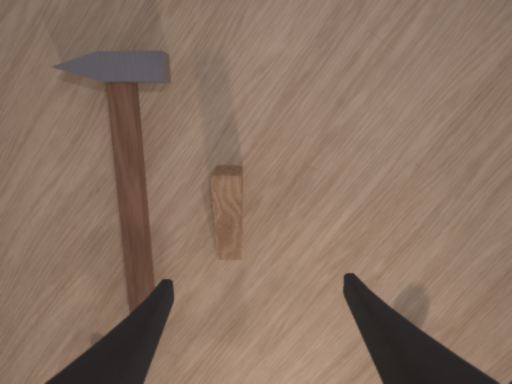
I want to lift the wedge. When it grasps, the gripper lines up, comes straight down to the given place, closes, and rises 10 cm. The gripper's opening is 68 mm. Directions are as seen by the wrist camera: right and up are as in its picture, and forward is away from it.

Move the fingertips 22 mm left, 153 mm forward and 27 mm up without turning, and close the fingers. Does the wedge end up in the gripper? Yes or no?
Yes

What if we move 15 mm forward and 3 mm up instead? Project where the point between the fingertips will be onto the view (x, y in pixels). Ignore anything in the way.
[258, 271]

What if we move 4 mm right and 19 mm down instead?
[267, 333]
